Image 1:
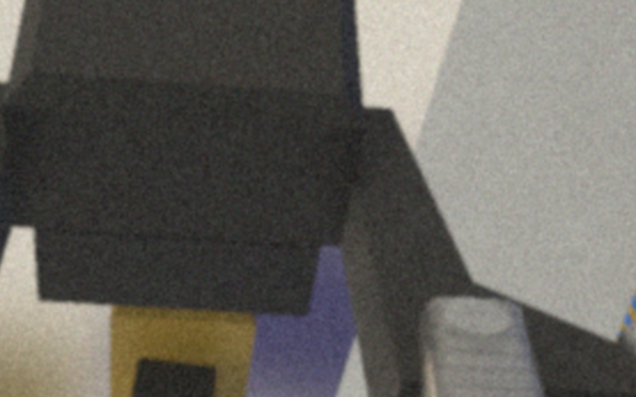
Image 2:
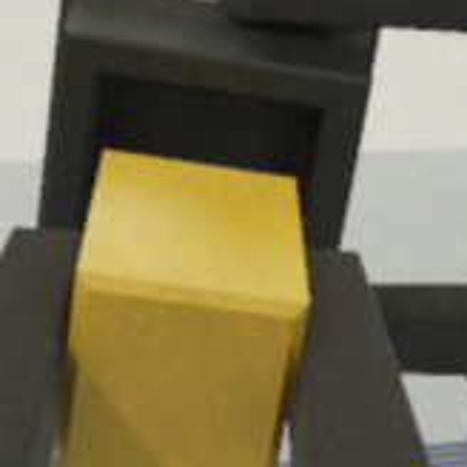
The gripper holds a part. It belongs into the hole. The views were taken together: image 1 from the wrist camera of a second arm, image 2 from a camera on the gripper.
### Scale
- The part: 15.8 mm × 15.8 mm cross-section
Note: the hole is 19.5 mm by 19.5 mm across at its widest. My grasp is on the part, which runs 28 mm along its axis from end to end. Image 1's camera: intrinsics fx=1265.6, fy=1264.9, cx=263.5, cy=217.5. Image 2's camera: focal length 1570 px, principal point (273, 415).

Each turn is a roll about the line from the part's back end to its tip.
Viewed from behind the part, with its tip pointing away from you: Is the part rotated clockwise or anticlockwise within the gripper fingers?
clockwise
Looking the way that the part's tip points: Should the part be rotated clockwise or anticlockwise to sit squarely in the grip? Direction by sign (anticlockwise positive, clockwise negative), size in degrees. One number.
4
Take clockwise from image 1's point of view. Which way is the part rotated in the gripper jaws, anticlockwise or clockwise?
anticlockwise
